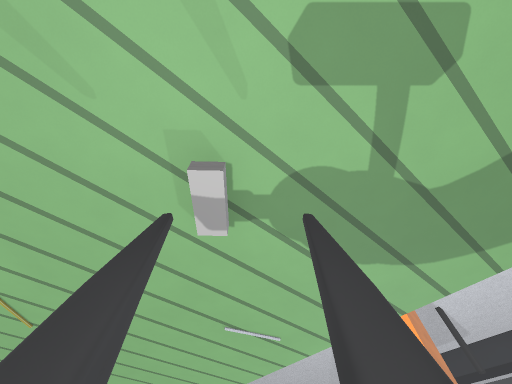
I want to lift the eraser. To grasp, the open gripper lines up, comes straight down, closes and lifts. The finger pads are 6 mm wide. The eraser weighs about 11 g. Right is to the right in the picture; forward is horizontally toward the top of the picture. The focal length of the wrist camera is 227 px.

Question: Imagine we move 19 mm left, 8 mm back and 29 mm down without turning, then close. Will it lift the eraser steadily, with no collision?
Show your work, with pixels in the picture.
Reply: Open fingertips: (161, 197) and (267, 198)
Their height above the table: 3 mm
Way in: clear.
The fingers overlap it by 8 mm from their tips.
Width at the pads: 21 mm
Once gripped, the pads press on it head-on.
Weight: about 11 g
Center of mass: (210, 201), 1 mm horizontally from the middle of where it's gripped
The pads can hold that.
Answer: Yes.
